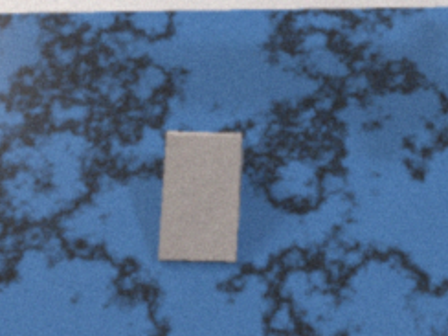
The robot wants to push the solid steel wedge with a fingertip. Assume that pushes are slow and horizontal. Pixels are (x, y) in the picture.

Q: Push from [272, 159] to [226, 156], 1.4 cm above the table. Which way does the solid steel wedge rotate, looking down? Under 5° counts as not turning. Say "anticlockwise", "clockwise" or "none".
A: anticlockwise
